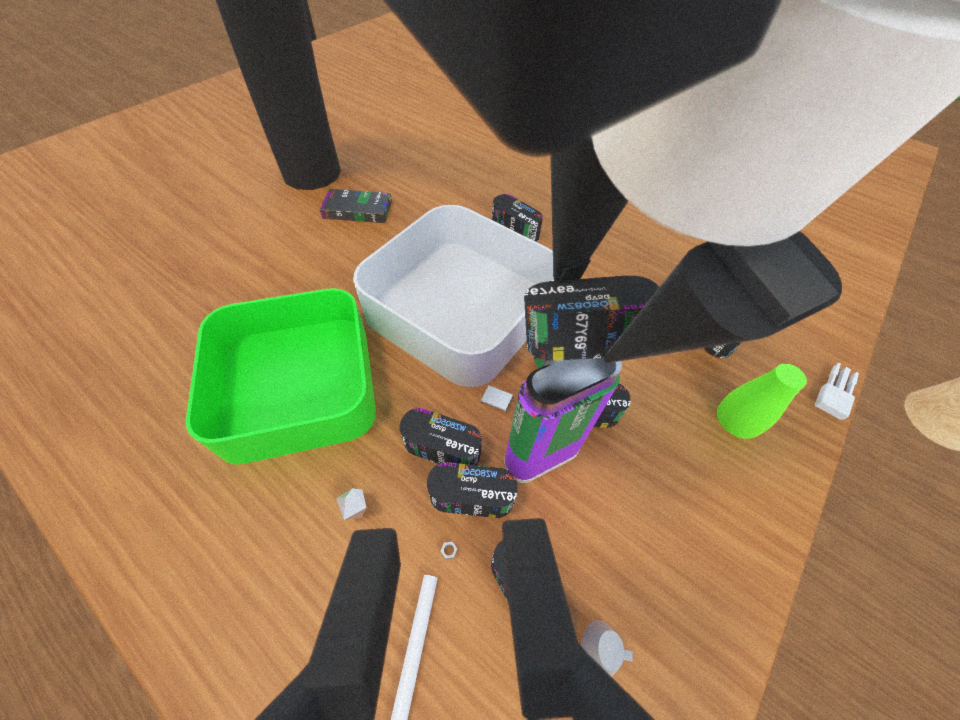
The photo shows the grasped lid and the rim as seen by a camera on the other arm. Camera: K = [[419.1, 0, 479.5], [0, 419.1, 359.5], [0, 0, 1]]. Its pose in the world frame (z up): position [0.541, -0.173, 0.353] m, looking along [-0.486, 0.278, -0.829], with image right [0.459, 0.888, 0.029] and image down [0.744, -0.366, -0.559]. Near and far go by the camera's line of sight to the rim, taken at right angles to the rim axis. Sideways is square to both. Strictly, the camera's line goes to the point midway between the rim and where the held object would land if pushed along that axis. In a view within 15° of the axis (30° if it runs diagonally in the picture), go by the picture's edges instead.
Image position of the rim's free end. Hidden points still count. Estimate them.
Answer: [574, 372]

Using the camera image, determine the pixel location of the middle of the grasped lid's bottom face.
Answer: [587, 341]

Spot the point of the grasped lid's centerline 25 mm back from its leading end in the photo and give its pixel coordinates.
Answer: [590, 299]

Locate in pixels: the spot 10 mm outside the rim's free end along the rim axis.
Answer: [579, 362]

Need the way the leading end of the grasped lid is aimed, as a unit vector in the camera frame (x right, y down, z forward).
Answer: [0.12, 0.73, 0.67]

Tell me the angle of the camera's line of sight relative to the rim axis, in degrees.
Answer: 35 degrees

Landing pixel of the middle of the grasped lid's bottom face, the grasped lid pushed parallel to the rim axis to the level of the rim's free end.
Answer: [578, 364]

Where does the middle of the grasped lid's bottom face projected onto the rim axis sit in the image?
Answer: [584, 350]

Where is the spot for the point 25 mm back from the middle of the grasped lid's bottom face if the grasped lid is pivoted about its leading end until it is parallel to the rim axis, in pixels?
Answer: [601, 308]

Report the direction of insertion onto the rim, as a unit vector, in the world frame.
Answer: [0.00, 0.00, -1.00]

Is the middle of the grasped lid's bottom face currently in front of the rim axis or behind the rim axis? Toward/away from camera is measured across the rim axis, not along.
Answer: Behind

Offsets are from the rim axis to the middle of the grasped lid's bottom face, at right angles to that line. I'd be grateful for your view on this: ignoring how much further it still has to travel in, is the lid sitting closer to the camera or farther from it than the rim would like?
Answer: farther

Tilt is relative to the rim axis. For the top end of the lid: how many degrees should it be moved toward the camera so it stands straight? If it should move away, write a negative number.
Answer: +9°

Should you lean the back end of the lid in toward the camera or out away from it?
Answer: toward

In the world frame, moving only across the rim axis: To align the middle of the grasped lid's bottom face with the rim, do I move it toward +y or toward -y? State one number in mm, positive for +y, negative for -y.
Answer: -5

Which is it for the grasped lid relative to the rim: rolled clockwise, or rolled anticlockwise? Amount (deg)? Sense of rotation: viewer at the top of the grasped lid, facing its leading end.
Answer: Clockwise, 30 degrees

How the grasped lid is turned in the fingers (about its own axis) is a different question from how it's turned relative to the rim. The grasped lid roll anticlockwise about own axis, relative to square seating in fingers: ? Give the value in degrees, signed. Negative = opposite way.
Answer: -29

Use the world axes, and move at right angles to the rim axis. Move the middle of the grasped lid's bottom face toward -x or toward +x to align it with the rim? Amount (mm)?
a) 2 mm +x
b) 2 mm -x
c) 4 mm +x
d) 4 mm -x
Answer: c

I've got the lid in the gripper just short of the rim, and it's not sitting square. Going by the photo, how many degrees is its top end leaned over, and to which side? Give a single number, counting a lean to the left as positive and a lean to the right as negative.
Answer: 13°

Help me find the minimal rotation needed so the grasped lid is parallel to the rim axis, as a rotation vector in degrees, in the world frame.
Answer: [-1, 16, 0]

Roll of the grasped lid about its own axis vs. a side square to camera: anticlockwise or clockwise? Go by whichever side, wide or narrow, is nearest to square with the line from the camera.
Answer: Anticlockwise
